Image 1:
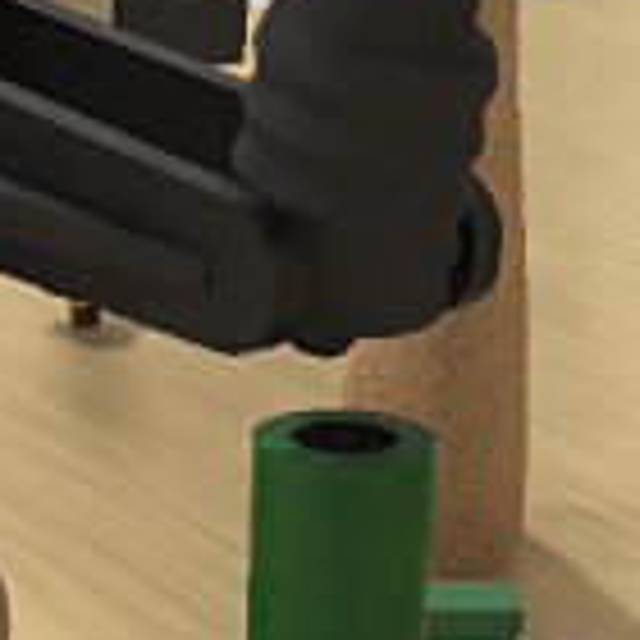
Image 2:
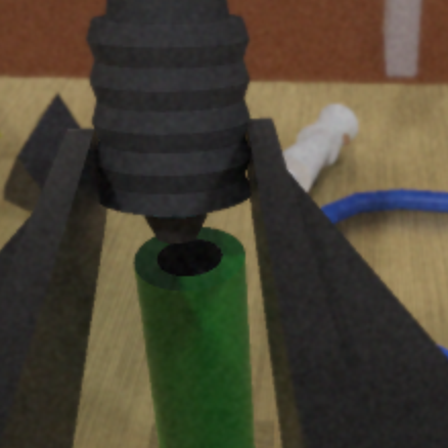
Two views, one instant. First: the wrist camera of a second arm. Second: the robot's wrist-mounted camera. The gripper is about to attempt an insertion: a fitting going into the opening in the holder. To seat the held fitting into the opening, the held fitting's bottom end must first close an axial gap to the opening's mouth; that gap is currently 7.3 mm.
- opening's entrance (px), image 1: [344, 436]
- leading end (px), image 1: [317, 342]
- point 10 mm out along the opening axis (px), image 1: [349, 328]
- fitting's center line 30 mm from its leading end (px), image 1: [381, 29]
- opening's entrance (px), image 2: [189, 256]
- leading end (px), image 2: [177, 236]
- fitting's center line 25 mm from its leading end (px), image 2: [169, 57]
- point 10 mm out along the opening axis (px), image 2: [184, 200]
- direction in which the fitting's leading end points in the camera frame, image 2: [-0.01, 0.95, 0.30]
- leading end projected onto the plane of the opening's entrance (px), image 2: [181, 278]
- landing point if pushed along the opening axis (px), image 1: [315, 419]
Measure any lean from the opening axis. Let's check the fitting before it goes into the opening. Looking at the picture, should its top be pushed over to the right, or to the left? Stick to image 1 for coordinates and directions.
Left
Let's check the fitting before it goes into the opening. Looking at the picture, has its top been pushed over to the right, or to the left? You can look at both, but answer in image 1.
Right
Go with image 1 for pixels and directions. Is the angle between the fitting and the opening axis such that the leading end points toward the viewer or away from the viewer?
away
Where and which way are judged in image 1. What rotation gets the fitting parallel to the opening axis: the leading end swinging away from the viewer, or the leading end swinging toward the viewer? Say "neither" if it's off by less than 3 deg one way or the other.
toward
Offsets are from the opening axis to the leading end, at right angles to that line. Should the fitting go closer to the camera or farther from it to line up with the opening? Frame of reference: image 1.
Closer
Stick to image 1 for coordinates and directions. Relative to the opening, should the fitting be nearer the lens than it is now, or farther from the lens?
Nearer
